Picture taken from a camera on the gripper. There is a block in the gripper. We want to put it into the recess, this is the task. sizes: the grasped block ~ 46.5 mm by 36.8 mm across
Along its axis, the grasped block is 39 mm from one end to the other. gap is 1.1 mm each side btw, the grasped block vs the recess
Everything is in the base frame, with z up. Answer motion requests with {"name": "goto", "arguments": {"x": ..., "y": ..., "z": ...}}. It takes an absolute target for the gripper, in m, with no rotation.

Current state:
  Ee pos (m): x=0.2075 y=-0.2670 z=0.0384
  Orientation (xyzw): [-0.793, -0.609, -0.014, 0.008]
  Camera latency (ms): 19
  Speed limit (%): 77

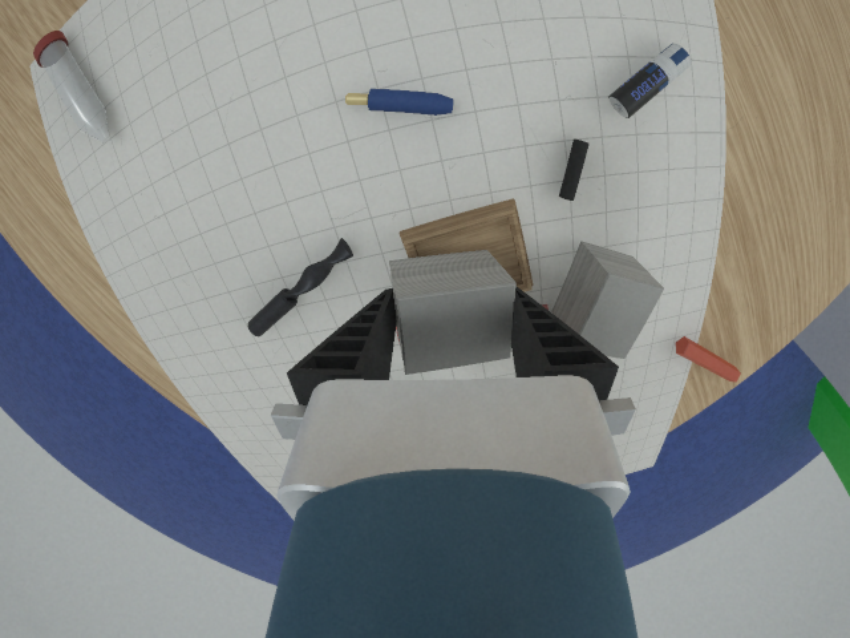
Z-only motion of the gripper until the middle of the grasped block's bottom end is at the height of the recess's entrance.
{"name": "goto", "arguments": {"x": 0.2075, "y": -0.2670, "z": 0.0270}}

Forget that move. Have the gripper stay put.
{"name": "goto", "arguments": {"x": 0.2075, "y": -0.2670, "z": 0.0384}}

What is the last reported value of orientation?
[-0.793, -0.609, -0.014, 0.008]
